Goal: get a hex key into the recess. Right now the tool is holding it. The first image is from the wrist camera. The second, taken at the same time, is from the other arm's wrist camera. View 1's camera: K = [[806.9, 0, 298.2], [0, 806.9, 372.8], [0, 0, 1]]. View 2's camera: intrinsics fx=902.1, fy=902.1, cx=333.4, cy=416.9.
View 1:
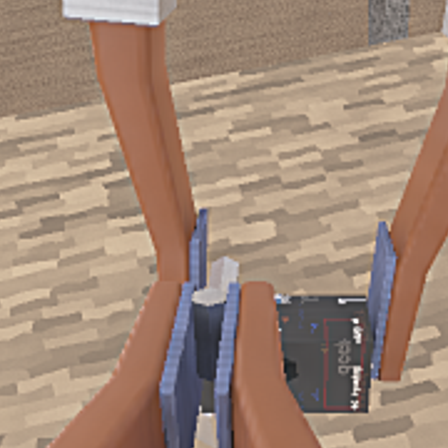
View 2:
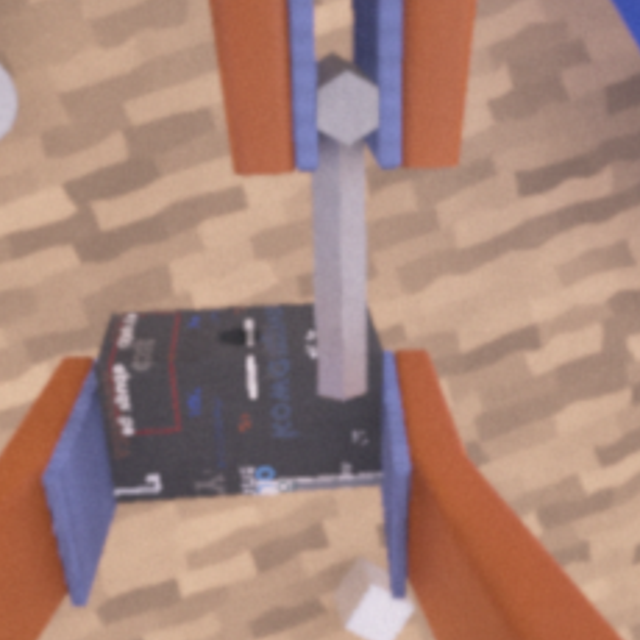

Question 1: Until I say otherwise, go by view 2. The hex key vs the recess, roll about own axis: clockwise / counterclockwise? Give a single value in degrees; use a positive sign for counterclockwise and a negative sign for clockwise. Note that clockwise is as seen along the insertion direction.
0

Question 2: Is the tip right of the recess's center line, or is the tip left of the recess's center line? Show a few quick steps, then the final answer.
Tip at (341, 389), recess at (239, 336)
Gap along the axis ≈ 4.3 mm
Pushed straight in, it lands at (341, 422)
Its miss has a component of 96.8 px right
Scale that way ≈ 7.66 px/mm
Offset = 96.8 / 7.66 = 12.6 mm
=> right

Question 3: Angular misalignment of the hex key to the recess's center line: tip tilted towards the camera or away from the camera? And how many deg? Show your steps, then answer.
If it were straight, the hex key would be seen about 63° from end-on
It's seen about 63° from end-on
Its rear end leans 63 - 63 = 0°
=> 0 degrees

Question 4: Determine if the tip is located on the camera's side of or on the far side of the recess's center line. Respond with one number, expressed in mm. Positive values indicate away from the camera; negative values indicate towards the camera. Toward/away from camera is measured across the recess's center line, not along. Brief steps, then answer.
View 2: tip at (341, 389), recess at (239, 336)
View 1: tip at (225, 269), recess at (284, 370)
Let g be the gap along the axis, d the offset away from view 2's camera, and s the offset to the right in view 2
s ≈ 12.6 mm
In view 2 it looks -6.9 mm out along the axis: 0.92 g + 0.39 d - 0.02 s = -6.9
In view 1 it looks -20.5 mm out along the axis: 0.55 g + 0.83 d - 0.02 s = -20.5
Solving: g = 4.3 mm, d = -27.3 mm
=> -27.3
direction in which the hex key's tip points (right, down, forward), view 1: [-0.01, -0.56, 0.83]
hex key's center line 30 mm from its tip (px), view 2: (336, 120)
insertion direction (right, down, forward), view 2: [0.02, 0.88, 0.47]
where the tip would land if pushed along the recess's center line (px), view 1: (227, 259)

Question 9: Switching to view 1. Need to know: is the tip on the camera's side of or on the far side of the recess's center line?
camera's side
